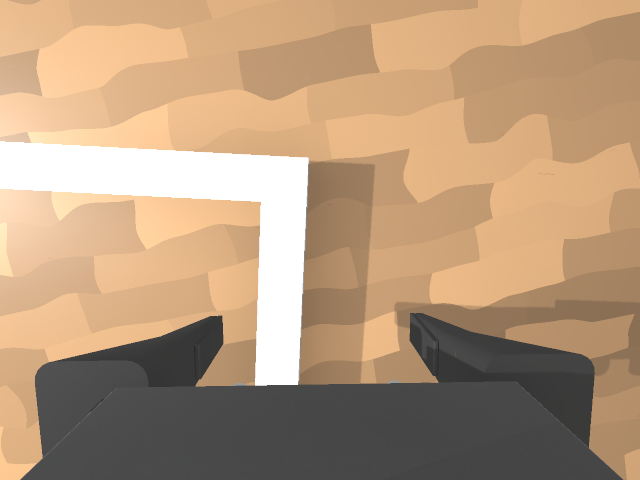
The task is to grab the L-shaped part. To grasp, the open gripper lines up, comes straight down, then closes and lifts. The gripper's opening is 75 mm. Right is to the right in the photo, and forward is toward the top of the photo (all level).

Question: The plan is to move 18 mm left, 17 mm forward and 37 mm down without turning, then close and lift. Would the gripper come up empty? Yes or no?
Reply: No

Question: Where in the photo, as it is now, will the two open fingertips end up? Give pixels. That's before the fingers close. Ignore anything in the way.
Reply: [203, 269] and [354, 267]
